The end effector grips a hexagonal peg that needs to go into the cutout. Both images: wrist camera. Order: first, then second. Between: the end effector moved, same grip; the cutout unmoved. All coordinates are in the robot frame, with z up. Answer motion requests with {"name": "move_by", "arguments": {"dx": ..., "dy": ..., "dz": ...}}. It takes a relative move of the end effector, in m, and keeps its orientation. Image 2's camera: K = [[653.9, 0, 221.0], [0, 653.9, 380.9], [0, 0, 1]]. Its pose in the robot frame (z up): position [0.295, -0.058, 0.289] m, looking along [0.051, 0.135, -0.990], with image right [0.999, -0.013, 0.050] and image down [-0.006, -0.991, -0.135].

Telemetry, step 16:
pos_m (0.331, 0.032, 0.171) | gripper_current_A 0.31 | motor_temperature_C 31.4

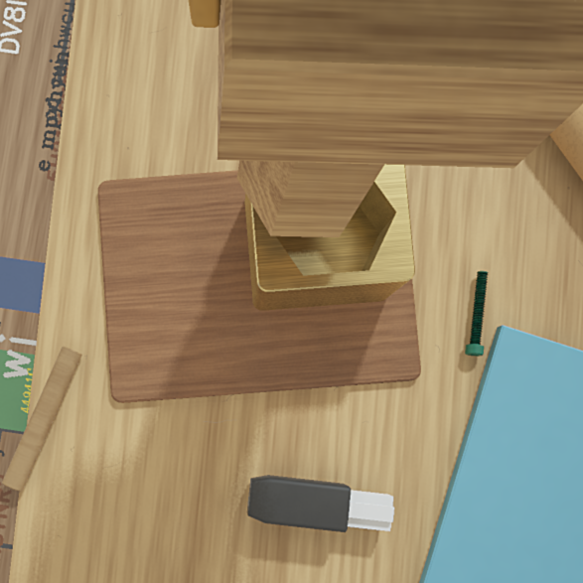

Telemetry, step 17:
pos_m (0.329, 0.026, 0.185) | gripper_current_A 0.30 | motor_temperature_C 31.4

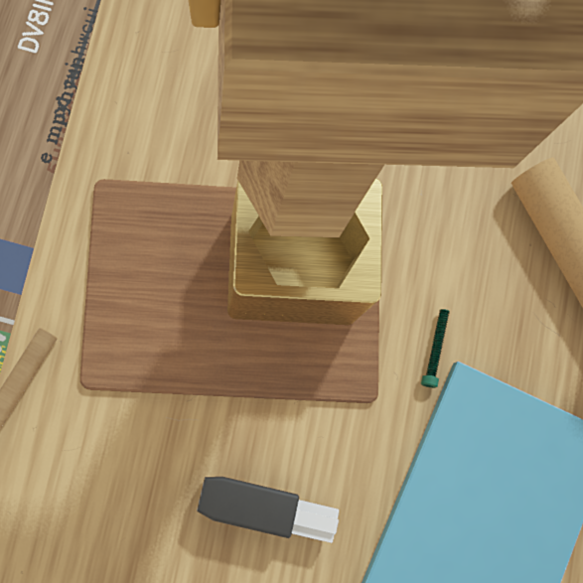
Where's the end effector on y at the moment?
0.026
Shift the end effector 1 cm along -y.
{"name": "move_by", "arguments": {"dx": 0.000, "dy": -0.010, "dz": 0.000}}
